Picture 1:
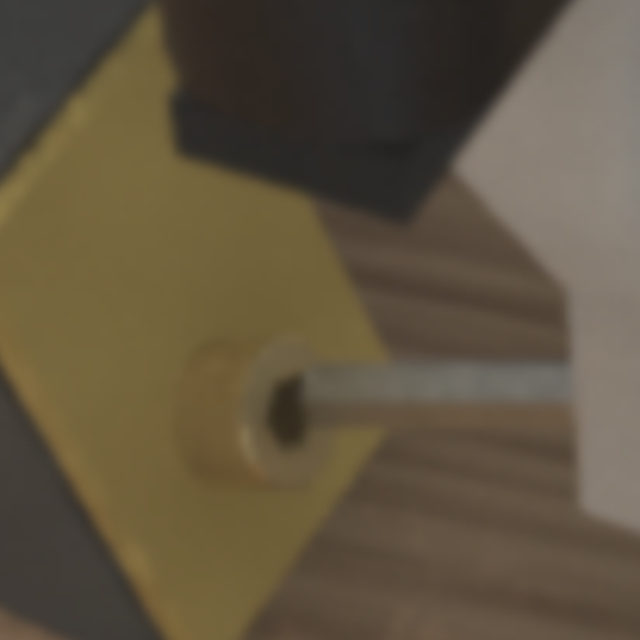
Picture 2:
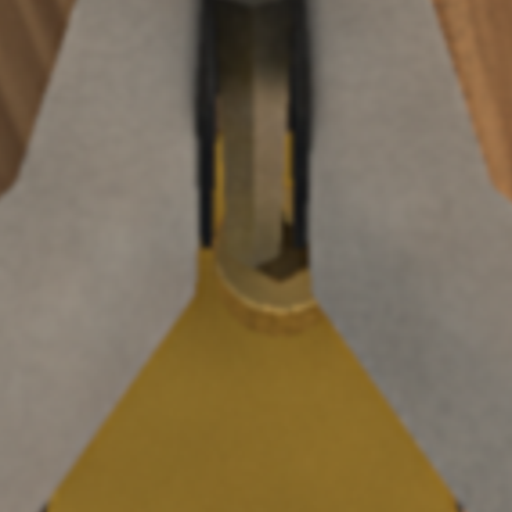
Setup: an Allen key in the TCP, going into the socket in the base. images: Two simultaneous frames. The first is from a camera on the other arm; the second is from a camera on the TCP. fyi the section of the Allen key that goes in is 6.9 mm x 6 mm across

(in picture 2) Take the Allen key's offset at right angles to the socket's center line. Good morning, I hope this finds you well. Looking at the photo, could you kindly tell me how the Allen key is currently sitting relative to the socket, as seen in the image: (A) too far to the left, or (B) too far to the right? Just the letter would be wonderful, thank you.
A
